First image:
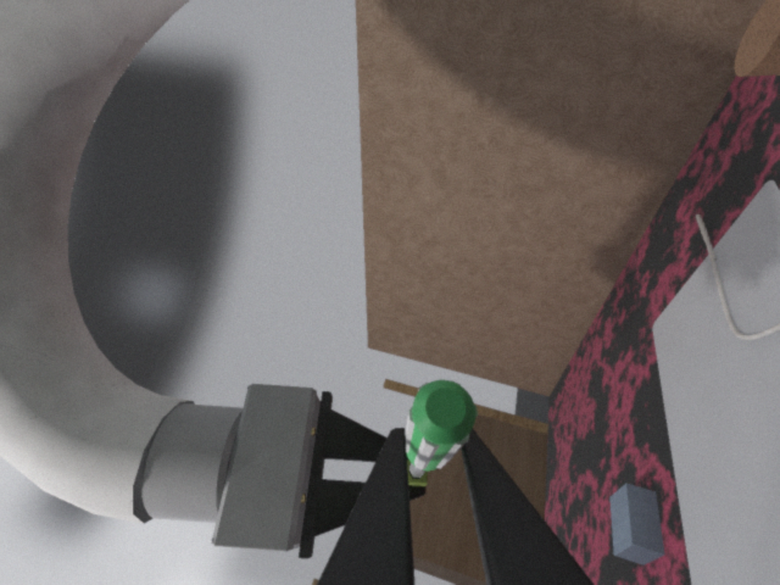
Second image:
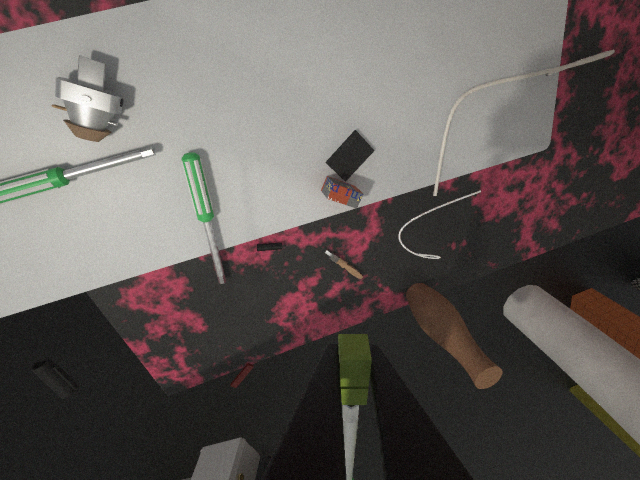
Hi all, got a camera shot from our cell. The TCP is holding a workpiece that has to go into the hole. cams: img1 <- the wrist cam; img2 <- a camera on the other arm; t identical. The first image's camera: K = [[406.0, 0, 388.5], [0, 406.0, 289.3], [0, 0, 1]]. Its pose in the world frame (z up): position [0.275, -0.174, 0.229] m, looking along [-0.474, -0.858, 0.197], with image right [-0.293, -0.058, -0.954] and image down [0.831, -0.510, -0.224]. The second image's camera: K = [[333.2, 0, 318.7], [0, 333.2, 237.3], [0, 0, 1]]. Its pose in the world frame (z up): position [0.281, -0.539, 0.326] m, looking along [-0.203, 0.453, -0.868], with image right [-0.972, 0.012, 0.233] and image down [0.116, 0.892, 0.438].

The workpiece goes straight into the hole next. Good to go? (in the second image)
Yes. It's lined up and straight, so push it straight in.
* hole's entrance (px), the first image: (416, 471)
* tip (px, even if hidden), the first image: (416, 470)
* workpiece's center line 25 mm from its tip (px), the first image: (419, 464)
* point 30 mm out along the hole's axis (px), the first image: (419, 464)
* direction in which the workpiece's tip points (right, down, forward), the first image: [0.01, 0.49, 0.87]
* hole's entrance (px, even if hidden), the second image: (351, 391)
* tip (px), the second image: (350, 399)
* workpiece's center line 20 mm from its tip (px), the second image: (348, 427)
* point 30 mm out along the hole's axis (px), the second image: (348, 433)
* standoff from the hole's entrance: 0.005 m
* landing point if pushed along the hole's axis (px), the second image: (351, 391)
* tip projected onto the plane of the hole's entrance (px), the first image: (416, 471)
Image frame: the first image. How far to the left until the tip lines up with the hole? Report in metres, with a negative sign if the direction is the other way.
0.000
